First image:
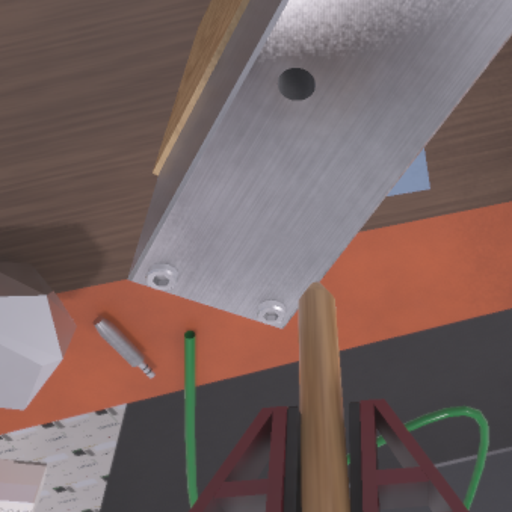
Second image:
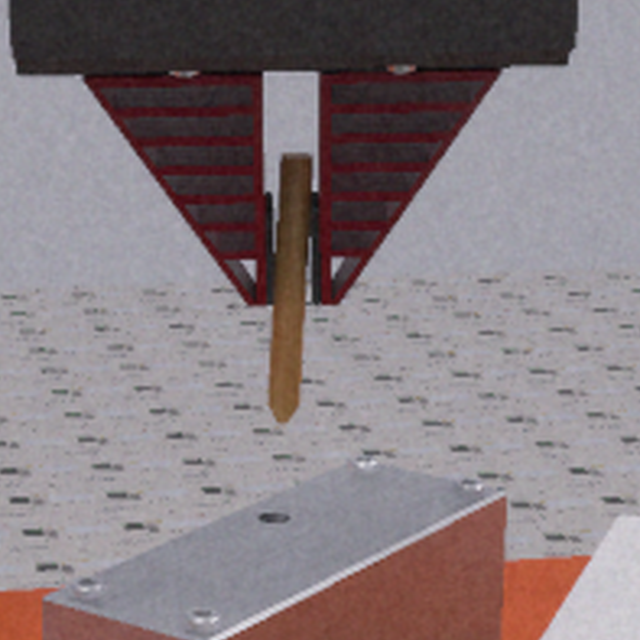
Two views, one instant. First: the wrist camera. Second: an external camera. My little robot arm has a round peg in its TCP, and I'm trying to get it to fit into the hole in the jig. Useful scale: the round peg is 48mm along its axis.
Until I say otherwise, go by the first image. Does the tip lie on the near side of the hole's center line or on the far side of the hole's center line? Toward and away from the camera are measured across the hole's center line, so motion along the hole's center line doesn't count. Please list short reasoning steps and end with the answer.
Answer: The first image: tip at x=315, y=286, hole at x=296, y=84
The second image: tip at x=282, y=422, hole at x=274, y=517
Let g be the gap along the axis, d the offset away from the first image's camera, and s the offset to the right in the first image
s ≈ 3.8 mm
In the first image it looks 31.7 mm out along the axis: 0.5 g + 0.87 d - 0.03 s = 31.7
In the second image it looks 16.8 mm out along the axis: 0.95 g - 0.32 d - 0.04 s = 16.8
Solving: g = 25.3 mm, d = 22.0 mm
Answer: far side

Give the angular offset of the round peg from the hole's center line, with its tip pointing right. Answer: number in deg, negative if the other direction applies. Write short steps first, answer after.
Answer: Tip at x=315, y=286
30 mm back along its center line: x=324, y=462
If it were straight, that would be at x=315, y=462
The difference has a component of 8.3 px right
At about 8.04 px/mm, that's 8.3 / 8.04 = 1.0 mm
Its tail end leans asin(1.0 / 30) = 2° that way, so its tip points left
Answer: -2
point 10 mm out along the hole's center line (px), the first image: x=295, y=116
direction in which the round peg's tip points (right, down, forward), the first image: [-0.14, -0.63, 0.76]
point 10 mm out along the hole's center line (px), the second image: x=275, y=467
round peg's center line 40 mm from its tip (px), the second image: x=294, y=200
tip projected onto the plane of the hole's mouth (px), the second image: x=279, y=558
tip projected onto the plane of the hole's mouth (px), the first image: x=315, y=188
